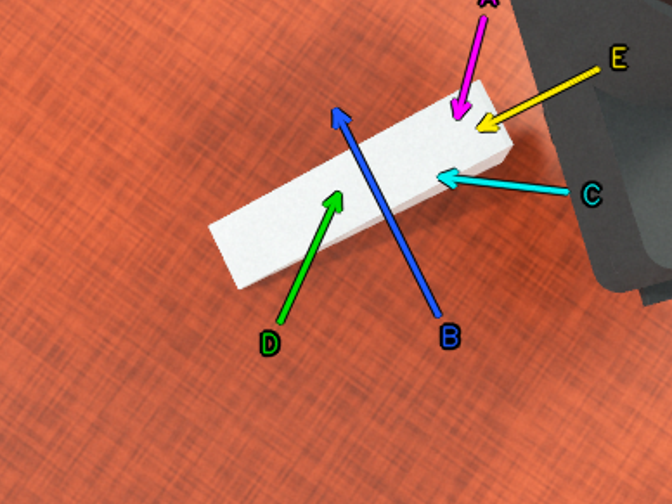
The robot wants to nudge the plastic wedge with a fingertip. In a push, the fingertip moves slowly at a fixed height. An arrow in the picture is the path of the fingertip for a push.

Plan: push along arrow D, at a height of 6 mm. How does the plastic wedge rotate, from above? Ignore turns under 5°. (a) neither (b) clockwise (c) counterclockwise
b
